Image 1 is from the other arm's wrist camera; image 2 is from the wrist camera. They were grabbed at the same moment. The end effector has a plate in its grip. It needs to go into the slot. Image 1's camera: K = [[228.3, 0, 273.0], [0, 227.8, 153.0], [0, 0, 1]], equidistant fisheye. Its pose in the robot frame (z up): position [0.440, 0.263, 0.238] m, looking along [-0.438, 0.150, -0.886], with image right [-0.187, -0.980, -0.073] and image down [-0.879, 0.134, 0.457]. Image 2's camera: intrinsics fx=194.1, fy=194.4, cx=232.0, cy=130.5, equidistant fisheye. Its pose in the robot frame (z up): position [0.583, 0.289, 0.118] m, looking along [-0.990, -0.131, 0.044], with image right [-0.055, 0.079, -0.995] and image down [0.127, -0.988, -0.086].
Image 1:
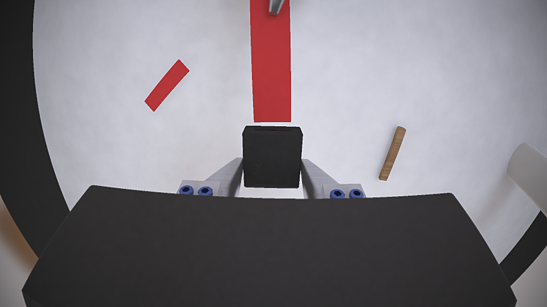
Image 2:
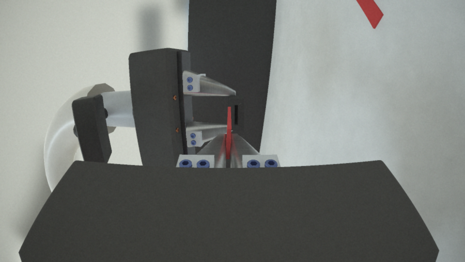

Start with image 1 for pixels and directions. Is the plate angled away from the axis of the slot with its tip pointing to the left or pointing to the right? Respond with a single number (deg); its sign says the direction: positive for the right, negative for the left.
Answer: 2
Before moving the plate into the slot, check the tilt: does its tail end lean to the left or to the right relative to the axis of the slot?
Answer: left
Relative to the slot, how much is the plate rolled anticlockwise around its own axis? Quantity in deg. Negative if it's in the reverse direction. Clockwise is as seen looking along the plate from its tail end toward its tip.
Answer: -3
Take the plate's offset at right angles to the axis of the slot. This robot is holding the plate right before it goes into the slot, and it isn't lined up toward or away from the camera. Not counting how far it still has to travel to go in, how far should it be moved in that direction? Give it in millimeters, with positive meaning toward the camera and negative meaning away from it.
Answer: -7 mm
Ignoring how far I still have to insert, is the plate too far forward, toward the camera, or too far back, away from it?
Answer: It's too far forward.
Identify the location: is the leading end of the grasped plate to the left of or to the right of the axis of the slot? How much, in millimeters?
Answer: 0 mm
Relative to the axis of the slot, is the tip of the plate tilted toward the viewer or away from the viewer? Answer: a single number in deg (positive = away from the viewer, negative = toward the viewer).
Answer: 0
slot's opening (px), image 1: (272, 129)
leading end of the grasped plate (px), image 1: (272, 121)
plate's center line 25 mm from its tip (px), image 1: (271, 71)
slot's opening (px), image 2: (236, 115)
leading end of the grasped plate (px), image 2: (228, 116)
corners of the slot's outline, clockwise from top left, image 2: (234, 105), (237, 105), (237, 124), (234, 124)
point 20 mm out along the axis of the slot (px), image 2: (237, 120)
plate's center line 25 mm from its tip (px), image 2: (228, 123)
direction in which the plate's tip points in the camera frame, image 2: [-0.01, -0.29, 0.96]
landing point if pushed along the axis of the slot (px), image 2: (228, 114)
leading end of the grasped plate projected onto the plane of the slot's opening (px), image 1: (272, 133)
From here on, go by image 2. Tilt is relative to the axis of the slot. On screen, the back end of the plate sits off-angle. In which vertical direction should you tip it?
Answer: Down
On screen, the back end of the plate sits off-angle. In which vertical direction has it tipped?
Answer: Up
